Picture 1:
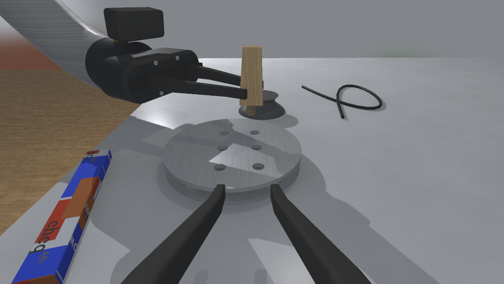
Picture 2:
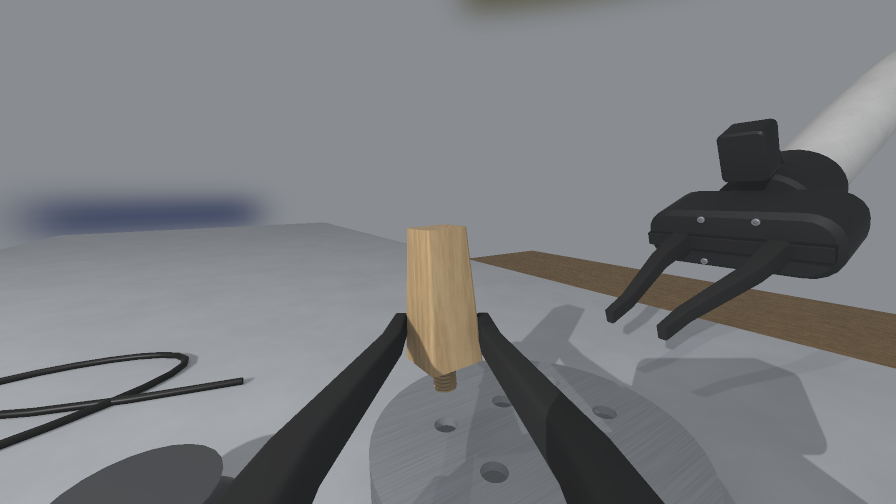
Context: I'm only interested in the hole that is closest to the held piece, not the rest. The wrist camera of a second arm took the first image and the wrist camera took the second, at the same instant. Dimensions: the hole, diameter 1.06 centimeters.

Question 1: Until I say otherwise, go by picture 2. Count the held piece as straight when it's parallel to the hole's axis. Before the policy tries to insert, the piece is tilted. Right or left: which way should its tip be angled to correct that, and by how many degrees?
Left, 2.4 degrees

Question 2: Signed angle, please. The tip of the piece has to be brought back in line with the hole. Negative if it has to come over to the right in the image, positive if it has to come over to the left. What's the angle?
2.4°

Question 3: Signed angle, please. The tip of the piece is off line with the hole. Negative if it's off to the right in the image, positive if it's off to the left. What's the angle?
-2.4°

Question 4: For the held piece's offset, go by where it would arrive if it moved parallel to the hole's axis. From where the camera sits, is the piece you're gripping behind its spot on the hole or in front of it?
In front
